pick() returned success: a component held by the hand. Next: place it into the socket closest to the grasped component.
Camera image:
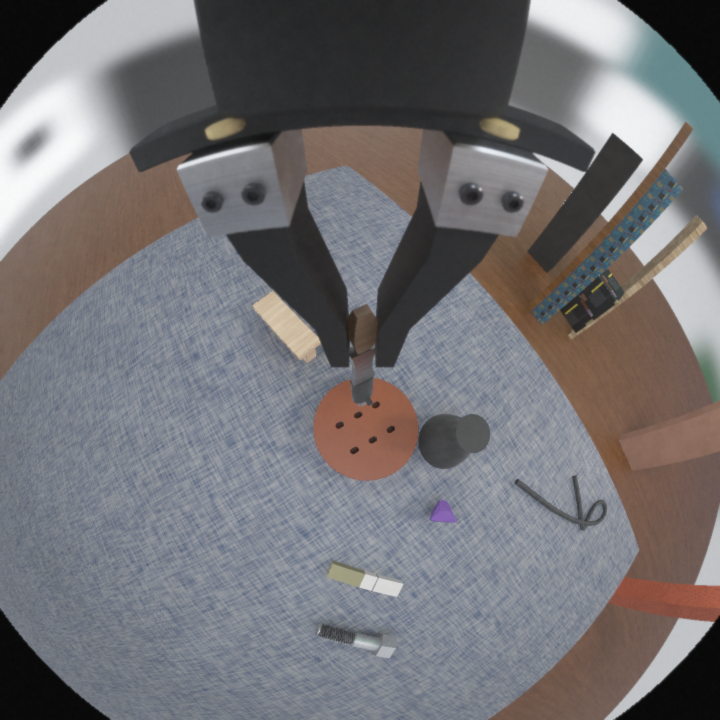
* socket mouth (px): (358, 415)
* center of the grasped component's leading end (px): (362, 402)
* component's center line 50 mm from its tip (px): (362, 375)
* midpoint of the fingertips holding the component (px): (362, 349)
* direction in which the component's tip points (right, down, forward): [0.00, 0.43, 0.90]
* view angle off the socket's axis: 12°
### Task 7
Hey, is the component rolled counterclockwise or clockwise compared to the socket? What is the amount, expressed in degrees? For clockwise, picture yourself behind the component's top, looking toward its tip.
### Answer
Hard to tell from this view: probably between 20° clockwise and 8° counterclockwise. A closer look or another angle would help.
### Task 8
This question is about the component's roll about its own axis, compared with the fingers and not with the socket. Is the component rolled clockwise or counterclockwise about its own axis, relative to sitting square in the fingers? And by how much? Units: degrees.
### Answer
Can't tell exactly from this view: somewhere between 19° counterclockwise and 47° counterclockwise. I'd look again from closer, or from another side.
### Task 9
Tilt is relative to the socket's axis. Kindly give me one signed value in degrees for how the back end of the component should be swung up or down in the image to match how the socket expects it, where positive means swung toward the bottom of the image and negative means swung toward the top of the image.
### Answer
+3°
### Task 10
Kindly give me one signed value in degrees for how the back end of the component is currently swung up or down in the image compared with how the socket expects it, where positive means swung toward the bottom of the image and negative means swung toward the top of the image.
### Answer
-3°
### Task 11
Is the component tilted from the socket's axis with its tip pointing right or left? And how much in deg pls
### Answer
right, 6°
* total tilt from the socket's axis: 7°
